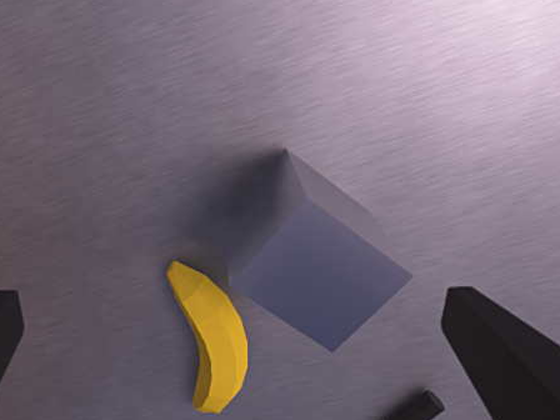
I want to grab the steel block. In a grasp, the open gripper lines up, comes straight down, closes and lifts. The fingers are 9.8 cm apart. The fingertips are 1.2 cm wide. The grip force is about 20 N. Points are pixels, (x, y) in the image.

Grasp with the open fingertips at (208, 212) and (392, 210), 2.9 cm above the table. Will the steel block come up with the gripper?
No.
